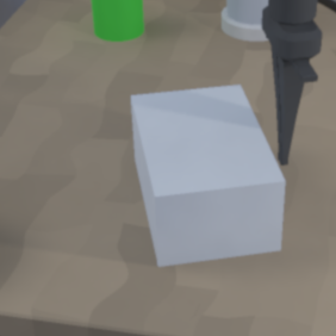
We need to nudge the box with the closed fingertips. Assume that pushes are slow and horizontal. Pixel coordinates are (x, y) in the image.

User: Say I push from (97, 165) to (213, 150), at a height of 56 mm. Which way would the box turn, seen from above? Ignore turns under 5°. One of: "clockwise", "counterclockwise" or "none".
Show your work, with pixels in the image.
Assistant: In the image, it goes mostly right.
The center of mass is at (202, 169). Projected to the push's height, it's at (202, 152).
The push's line passes through the center of mass.
Pushing right, through the center of mass, slides it with almost no turn.
Answer: none
